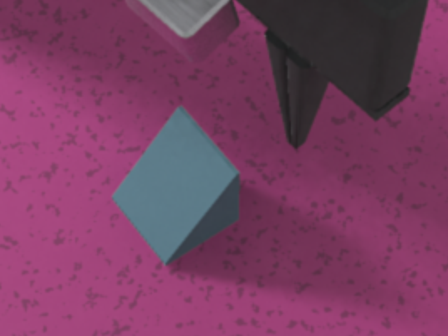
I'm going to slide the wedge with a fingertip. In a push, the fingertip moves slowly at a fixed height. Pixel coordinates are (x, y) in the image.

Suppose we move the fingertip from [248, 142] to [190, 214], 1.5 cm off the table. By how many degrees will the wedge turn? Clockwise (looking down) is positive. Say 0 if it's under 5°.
34
